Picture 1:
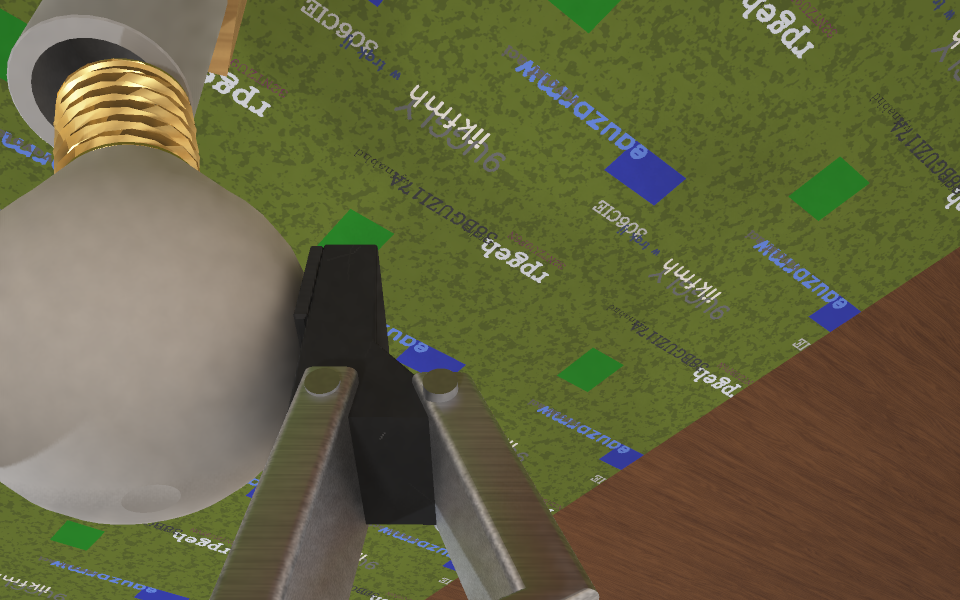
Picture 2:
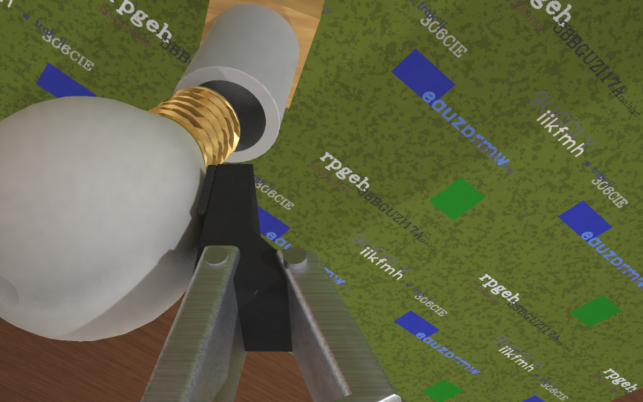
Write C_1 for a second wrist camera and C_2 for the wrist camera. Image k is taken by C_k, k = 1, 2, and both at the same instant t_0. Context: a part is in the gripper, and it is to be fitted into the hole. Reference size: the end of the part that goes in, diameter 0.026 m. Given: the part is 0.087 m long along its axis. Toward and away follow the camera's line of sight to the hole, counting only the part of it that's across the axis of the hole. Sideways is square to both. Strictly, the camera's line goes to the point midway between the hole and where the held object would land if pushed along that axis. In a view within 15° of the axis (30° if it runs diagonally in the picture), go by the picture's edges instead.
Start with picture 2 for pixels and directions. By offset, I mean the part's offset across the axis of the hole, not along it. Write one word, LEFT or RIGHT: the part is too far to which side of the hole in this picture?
LEFT

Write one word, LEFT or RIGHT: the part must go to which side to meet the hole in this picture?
RIGHT

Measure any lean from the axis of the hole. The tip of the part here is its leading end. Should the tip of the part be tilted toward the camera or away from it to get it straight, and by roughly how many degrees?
Toward the camera, 2°

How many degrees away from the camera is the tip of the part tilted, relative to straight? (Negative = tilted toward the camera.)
2°

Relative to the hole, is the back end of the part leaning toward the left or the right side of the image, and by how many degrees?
Toward the left side, 14 degrees

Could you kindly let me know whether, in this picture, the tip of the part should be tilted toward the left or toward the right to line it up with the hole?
The tip should be tilted toward the left.
